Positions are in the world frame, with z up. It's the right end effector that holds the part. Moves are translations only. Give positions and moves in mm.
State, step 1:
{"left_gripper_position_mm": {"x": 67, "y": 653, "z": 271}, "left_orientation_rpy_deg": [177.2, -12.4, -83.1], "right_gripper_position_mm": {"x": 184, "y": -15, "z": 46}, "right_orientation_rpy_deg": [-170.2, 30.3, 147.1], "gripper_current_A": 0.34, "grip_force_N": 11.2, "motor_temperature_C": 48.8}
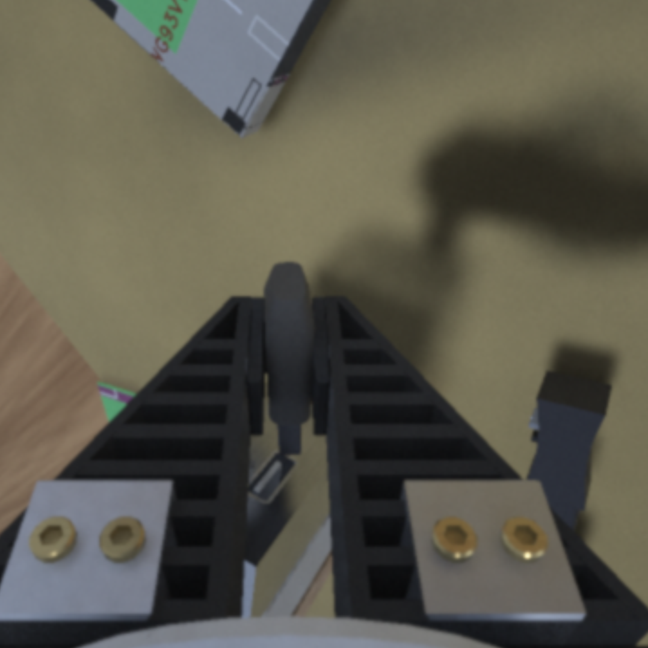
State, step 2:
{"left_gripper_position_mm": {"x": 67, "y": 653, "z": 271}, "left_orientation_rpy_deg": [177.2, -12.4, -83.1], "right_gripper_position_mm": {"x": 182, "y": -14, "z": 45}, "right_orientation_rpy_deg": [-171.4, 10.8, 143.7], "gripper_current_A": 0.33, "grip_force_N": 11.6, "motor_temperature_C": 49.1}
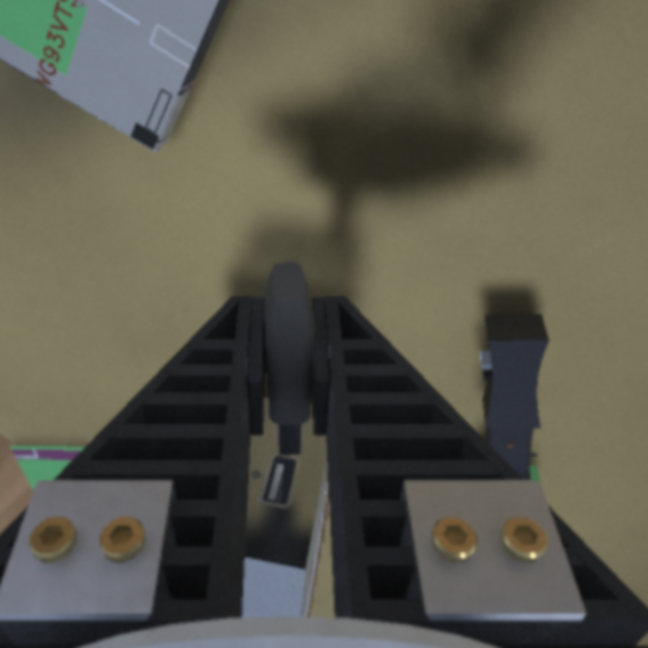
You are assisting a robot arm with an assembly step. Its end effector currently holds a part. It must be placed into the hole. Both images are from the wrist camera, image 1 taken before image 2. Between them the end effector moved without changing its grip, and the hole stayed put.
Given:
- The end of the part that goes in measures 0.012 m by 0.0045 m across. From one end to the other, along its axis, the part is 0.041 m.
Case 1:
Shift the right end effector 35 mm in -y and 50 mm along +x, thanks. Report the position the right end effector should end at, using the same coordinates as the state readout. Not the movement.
{"x": 232, "y": -49, "z": 45}
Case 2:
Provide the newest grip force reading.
11.6 N
